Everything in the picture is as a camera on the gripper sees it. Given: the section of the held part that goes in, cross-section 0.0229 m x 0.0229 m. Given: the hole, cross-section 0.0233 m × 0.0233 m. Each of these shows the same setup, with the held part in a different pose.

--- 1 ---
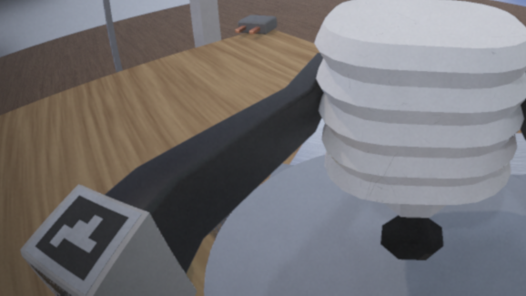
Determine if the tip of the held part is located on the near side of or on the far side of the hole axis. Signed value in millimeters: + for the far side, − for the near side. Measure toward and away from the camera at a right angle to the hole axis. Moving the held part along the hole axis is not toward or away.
0.0
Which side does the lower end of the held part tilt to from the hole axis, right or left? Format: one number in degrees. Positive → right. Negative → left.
0
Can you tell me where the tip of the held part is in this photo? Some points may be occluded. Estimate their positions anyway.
(415, 193)

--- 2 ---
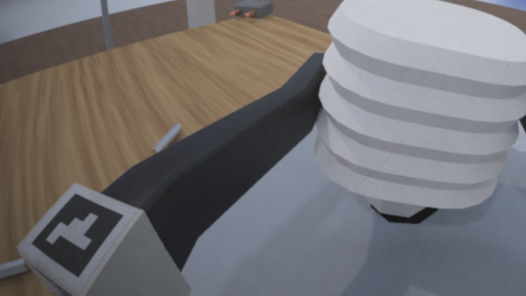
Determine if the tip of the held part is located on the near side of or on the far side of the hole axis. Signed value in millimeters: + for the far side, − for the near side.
-3.1
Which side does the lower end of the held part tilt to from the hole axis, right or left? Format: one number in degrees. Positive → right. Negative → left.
-8
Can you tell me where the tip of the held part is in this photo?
(396, 191)

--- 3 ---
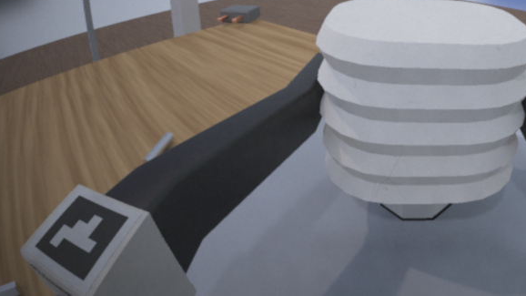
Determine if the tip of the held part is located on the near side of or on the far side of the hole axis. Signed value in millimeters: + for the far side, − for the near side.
0.1
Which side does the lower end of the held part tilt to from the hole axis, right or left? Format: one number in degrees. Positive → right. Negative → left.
0
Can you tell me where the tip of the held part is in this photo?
(415, 194)

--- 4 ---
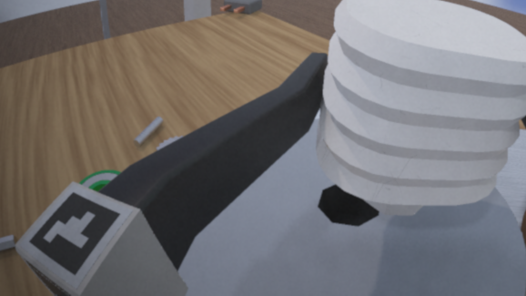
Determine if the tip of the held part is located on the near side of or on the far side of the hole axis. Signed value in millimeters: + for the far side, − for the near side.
-9.0
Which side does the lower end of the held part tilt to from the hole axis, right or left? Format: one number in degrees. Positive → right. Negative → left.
-7
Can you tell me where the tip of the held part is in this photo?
(393, 191)

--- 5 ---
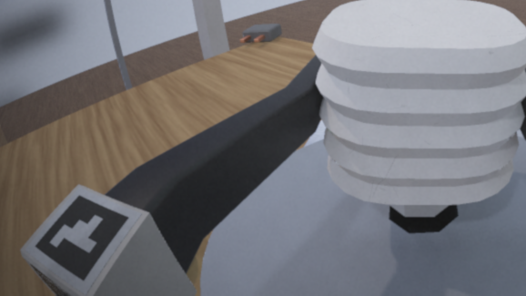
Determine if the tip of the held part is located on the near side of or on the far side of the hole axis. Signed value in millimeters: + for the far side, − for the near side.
1.5
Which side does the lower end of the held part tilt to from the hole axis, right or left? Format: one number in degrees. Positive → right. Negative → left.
-4
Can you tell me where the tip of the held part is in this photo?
(419, 193)

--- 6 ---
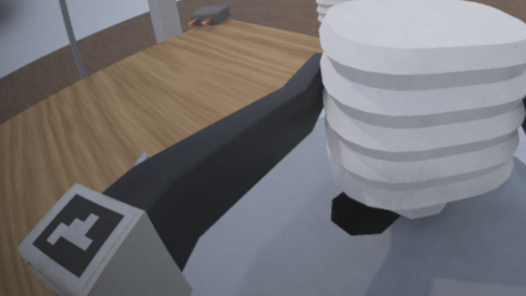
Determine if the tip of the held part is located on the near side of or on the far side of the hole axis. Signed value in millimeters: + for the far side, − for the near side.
1.3
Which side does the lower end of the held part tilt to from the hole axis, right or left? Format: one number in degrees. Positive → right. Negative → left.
-4
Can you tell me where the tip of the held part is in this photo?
(414, 193)

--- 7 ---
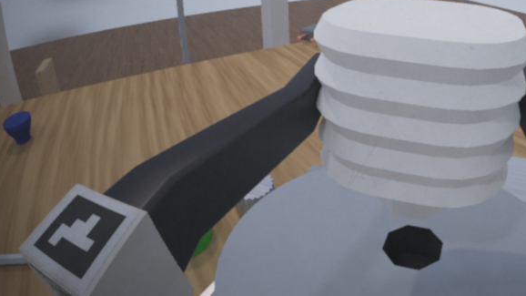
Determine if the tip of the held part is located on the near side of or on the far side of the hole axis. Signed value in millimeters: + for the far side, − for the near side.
-5.9
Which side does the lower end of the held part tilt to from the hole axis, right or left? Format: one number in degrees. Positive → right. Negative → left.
0
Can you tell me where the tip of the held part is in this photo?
(413, 196)

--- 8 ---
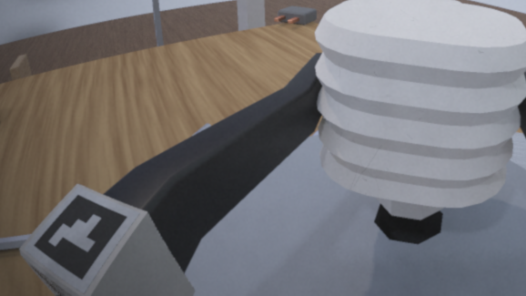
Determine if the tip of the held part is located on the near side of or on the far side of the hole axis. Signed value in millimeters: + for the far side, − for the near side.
0.0
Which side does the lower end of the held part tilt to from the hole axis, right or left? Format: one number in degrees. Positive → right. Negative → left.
0
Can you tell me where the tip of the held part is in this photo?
(411, 195)
